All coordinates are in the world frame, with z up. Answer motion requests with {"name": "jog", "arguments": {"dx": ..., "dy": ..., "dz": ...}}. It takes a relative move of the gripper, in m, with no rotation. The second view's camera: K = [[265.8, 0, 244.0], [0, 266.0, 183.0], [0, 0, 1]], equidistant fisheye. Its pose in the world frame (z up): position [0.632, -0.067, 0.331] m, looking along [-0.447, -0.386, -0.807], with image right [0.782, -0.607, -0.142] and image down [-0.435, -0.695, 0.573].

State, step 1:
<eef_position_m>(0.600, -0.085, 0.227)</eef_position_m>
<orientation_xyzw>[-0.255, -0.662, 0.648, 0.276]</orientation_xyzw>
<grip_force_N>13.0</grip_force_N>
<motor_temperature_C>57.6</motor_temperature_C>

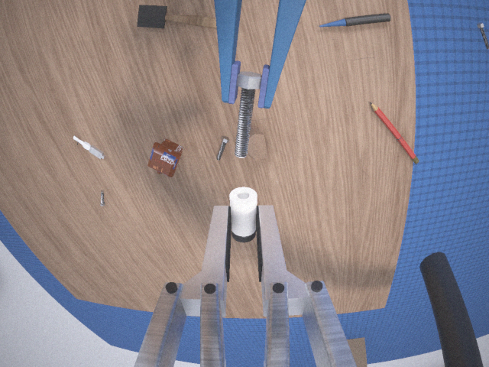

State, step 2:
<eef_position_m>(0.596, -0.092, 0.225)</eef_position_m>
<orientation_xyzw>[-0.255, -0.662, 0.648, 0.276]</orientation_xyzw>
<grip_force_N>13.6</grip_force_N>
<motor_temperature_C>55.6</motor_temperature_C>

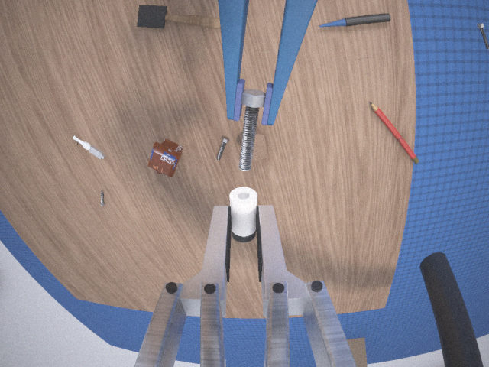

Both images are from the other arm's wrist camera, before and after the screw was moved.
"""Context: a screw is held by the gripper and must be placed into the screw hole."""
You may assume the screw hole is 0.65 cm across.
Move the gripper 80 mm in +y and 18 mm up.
{"name": "jog", "arguments": {"dx": 0.000, "dy": 0.080, "dz": 0.018}}
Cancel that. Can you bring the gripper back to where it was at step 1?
{"name": "jog", "arguments": {"dx": 0.004, "dy": 0.007, "dz": 0.002}}
